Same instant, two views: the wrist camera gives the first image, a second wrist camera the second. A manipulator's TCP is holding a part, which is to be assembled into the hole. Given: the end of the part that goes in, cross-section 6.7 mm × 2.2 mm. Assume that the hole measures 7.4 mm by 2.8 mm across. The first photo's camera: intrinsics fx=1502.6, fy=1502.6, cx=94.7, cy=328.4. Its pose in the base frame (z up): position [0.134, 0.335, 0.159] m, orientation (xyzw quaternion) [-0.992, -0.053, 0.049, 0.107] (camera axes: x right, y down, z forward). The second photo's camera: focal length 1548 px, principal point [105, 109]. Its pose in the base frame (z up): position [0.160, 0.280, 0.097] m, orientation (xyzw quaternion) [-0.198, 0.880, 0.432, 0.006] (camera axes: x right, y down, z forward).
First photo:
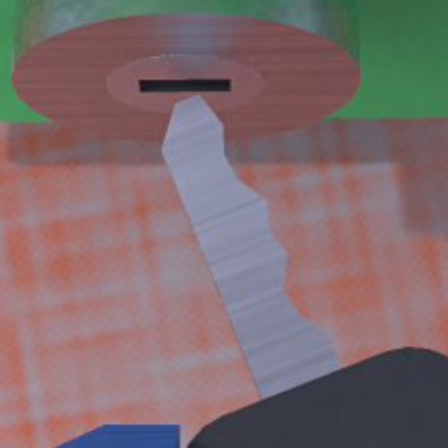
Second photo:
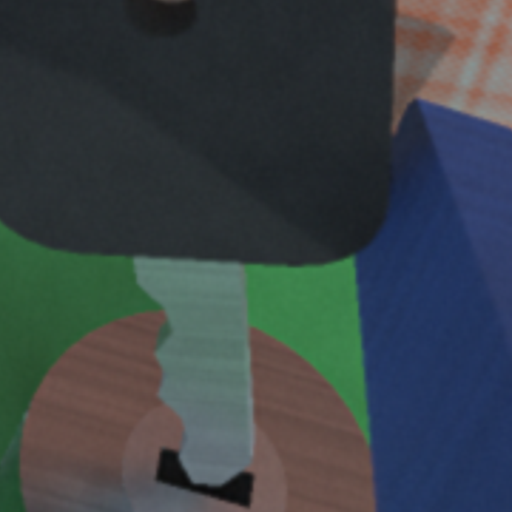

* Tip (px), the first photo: [187, 102]
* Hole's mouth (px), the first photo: [184, 85]
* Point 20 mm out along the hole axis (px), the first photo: [182, 326]
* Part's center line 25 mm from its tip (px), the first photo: [304, 391]
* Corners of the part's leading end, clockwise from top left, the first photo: [175, 103], [198, 94], [198, 100], [175, 109]
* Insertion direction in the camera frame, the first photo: [0.02, -0.98, 0.22]
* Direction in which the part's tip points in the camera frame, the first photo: [-0.36, -0.93, 0.10]
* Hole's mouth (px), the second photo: [205, 477]
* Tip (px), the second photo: [208, 471]
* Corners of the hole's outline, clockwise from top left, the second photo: [160, 446], [254, 474], [250, 509], [154, 481]
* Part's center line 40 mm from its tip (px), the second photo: [169, 50]
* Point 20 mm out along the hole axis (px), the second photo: [300, 353]
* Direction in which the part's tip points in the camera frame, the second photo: [0.10, 0.74, 0.66]
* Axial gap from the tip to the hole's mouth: 1.5 mm
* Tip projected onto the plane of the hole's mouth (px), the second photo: [202, 479]
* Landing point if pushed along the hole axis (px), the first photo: [187, 84]
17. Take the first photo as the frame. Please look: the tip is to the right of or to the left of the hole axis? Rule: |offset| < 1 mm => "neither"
neither
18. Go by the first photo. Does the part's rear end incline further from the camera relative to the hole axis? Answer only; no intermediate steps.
Yes
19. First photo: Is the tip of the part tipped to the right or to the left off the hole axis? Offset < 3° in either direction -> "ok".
Left
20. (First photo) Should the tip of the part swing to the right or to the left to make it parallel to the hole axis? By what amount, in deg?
Right, 22°
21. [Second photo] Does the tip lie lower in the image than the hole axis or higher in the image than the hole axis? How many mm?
Lower, 0.2 mm
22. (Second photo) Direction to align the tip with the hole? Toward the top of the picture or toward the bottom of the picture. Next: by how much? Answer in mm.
Up, 0.2 mm
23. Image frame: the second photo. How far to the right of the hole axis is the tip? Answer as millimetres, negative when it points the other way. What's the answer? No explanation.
-0.2
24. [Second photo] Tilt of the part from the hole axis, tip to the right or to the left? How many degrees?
Right, 20°
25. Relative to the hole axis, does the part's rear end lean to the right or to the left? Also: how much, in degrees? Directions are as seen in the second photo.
Left, 20°
